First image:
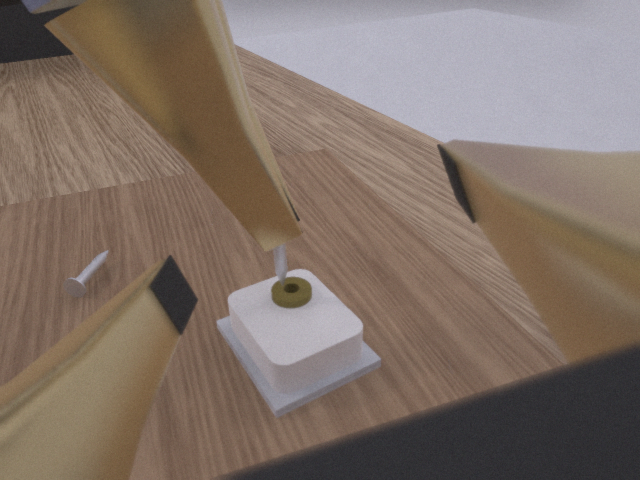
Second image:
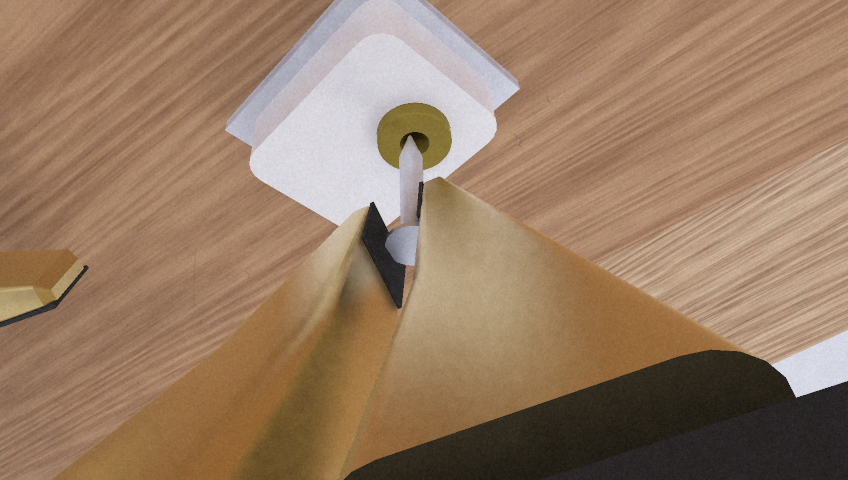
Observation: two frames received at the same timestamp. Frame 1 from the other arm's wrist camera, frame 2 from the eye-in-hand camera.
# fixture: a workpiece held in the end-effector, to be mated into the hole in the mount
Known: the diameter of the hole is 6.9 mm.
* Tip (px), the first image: (282, 285)
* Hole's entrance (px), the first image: (291, 288)
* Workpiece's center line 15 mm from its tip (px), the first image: (280, 256)
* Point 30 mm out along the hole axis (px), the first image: (287, 227)
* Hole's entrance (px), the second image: (414, 143)
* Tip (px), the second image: (409, 136)
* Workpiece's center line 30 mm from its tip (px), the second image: (413, 231)
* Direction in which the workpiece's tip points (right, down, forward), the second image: [-0.04, -0.73, 0.68]
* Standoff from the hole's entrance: 1.8 mm
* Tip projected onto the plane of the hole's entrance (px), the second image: (409, 132)
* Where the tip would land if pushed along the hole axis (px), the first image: (282, 288)
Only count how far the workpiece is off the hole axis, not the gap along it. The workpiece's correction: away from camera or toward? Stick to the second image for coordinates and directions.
Away from the camera.
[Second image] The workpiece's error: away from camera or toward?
Toward the camera.
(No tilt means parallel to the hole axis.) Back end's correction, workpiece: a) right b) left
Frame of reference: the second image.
a
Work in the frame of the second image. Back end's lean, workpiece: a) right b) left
b
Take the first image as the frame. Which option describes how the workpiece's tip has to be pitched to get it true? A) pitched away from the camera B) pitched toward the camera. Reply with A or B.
B
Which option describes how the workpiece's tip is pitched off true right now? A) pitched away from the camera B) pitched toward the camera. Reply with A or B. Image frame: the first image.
A
